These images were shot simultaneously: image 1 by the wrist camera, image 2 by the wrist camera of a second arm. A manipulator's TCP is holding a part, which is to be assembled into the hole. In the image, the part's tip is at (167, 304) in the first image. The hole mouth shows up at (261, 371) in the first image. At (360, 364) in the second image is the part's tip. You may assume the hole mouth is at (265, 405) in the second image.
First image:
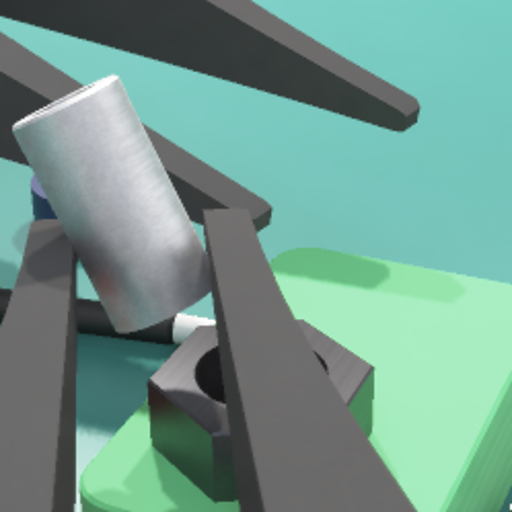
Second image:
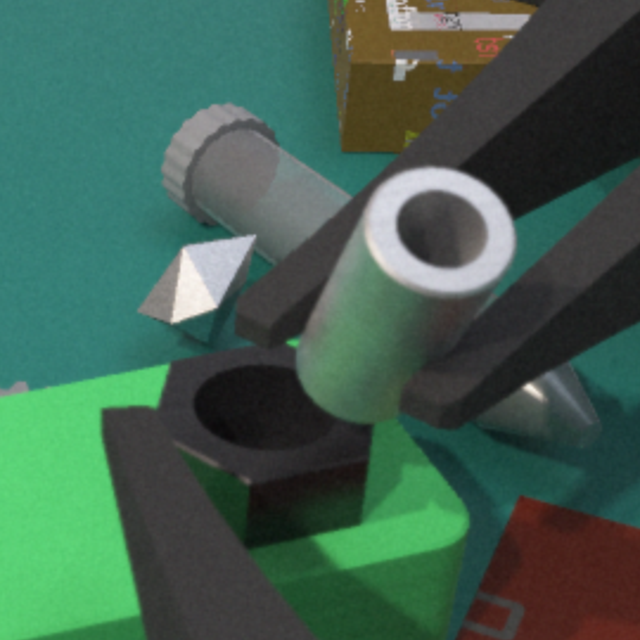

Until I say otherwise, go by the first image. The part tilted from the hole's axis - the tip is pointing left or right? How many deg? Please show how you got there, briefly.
Tip at (167, 304)
30 mm back along its center line: (69, 112)
If it were straight, that would be at (157, 104)
The difference has a component of 91.8 px left
At about 7.52 px/mm, that's 91.8 / 7.52 = 12.2 mm
Its top leans asin(12.2 / 30) = 24° that way, so its tip points right
Answer: 24° right
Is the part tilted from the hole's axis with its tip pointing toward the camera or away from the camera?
Toward
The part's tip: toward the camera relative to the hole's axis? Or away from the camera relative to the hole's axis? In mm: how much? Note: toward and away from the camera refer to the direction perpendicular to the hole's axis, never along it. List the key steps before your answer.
The first image: tip at (167, 304), hole at (261, 371)
The second image: tip at (360, 364), hole at (265, 405)
Let g be the gap along the axis, d the offset away from the first image's camera, and s the offset to the right in the first image
s ≈ -13.0 mm
In the first image it looks 9.6 mm out along the axis: 0.83 g + 0.55 d + 0.02 s = 9.6
In the second image it looks 6.1 mm out along the axis: 0.8 g - 0.47 d + 0.37 s = 6.1
Solving: g = 12.8 mm, d = -1.4 mm
Answer: 1.4 mm toward
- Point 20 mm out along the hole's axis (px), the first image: (259, 250)
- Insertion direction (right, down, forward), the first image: [0.05, 0.88, 0.47]
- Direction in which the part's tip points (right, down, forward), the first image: [0.44, 0.88, 0.18]
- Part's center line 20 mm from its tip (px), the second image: (408, 284)
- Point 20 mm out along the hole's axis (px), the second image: (276, 280)
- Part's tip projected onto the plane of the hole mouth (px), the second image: (349, 444)
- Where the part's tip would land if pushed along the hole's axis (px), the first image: (171, 379)
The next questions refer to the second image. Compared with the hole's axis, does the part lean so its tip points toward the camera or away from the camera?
Away
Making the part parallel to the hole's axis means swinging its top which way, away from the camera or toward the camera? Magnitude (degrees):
26° away
